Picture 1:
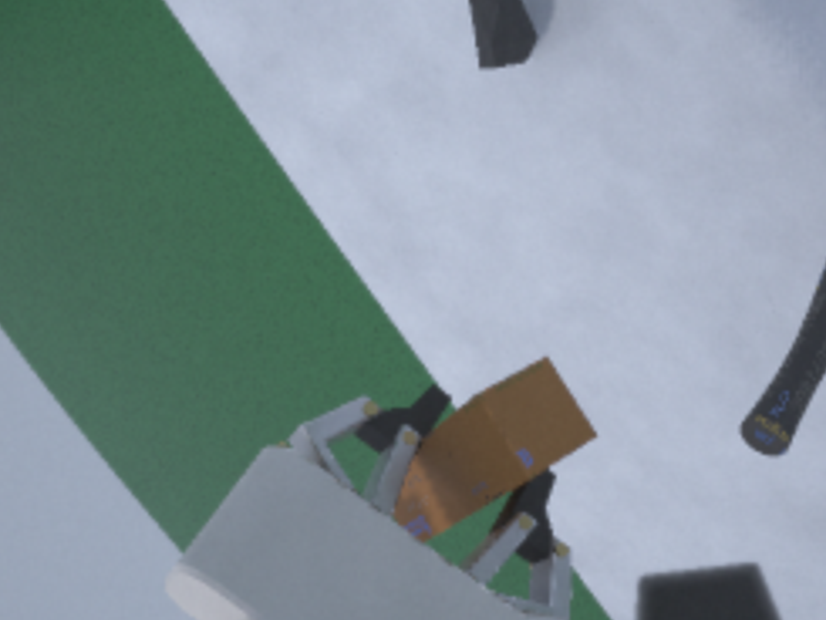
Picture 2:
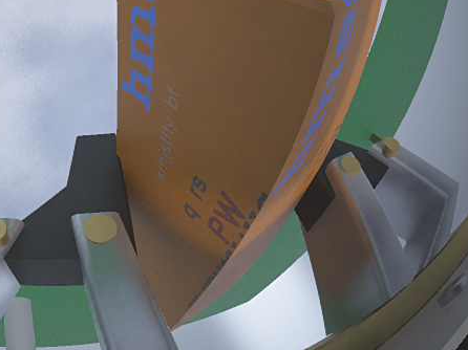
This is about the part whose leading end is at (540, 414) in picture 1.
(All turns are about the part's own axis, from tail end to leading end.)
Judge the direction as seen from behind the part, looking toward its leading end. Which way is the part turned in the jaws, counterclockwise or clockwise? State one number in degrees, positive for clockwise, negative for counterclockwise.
-25
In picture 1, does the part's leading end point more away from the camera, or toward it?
Toward
